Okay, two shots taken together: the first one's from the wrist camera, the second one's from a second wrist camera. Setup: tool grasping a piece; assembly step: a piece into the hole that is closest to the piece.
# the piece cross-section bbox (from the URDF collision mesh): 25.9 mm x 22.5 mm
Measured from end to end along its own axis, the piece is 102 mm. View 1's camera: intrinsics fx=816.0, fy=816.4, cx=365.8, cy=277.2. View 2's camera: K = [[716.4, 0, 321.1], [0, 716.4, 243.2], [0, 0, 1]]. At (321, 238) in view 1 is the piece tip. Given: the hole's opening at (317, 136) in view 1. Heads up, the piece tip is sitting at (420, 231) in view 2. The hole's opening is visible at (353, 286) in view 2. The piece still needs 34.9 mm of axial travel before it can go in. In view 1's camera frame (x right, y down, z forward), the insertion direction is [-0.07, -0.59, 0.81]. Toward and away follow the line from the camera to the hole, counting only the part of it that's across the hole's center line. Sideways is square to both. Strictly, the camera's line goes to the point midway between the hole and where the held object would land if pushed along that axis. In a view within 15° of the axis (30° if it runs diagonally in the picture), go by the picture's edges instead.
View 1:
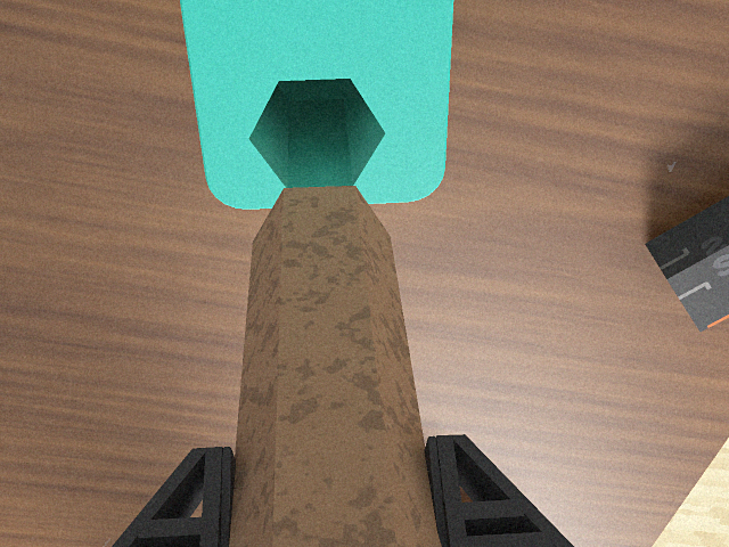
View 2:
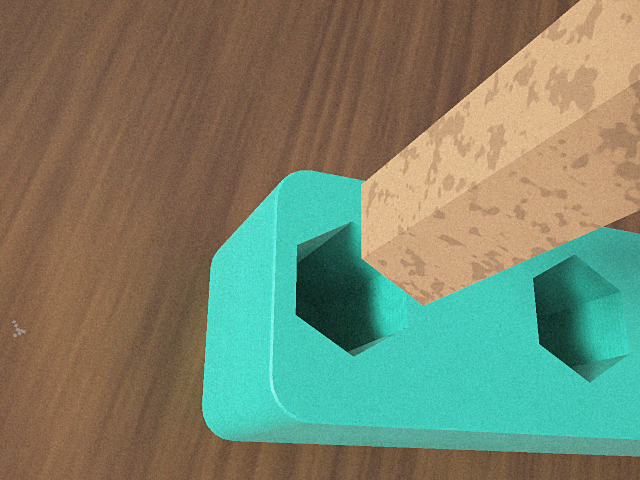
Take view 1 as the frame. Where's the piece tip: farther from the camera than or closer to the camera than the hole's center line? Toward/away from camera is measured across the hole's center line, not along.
Farther
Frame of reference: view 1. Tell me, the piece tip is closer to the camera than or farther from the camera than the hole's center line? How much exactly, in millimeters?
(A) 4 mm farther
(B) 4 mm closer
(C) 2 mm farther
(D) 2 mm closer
A
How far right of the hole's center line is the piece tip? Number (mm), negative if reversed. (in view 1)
0
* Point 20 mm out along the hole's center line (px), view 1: (319, 180)
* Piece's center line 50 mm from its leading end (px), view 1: (329, 436)
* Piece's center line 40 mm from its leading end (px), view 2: (592, 125)
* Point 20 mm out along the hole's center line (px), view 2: (399, 260)
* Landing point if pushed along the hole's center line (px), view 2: (335, 284)
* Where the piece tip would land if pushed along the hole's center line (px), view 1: (318, 153)
